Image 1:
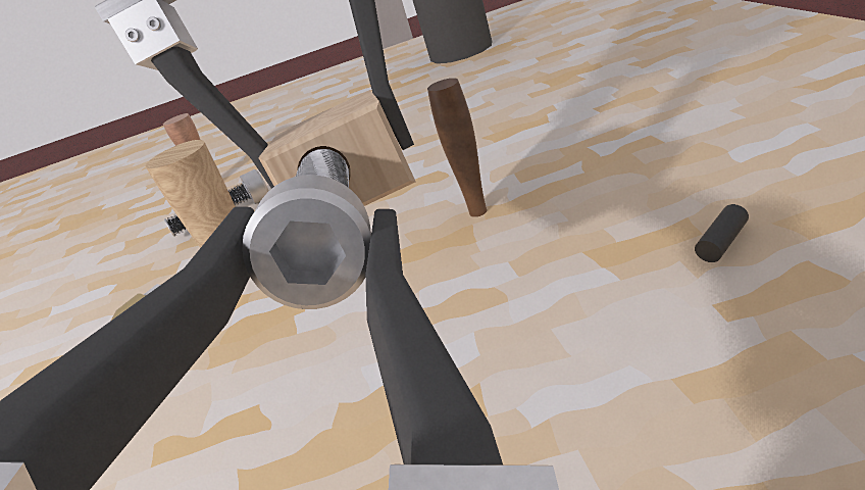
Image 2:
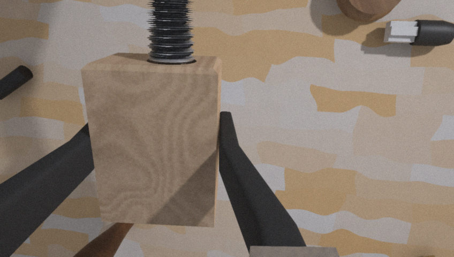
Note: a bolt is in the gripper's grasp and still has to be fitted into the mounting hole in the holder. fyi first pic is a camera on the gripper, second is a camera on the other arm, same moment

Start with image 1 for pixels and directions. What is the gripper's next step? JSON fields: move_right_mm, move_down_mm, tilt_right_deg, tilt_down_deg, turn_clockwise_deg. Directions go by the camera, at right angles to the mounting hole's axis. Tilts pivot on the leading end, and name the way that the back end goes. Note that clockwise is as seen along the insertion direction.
{"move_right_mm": -0.1, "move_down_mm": 0.0, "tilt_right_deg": 1, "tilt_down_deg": 0, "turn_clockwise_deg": 0}

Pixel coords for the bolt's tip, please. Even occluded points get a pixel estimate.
[324, 172]

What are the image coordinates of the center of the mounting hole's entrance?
[324, 172]

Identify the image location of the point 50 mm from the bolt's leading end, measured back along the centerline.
[316, 213]

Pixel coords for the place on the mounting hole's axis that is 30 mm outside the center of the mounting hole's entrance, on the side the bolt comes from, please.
[320, 194]

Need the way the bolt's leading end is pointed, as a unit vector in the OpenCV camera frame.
[-0.13, -0.30, 0.94]

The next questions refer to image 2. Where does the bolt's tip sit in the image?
[171, 59]

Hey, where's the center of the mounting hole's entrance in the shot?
[172, 60]

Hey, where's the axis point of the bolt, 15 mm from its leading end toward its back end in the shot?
[170, 13]

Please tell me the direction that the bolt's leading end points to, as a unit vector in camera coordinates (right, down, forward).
[-0.04, 0.93, 0.36]

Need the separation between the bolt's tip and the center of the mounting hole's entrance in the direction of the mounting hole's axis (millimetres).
0.2 mm

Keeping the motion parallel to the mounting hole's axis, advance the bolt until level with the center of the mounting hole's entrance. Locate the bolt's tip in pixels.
[171, 60]

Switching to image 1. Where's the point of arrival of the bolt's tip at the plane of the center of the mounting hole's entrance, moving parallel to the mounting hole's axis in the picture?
[324, 172]
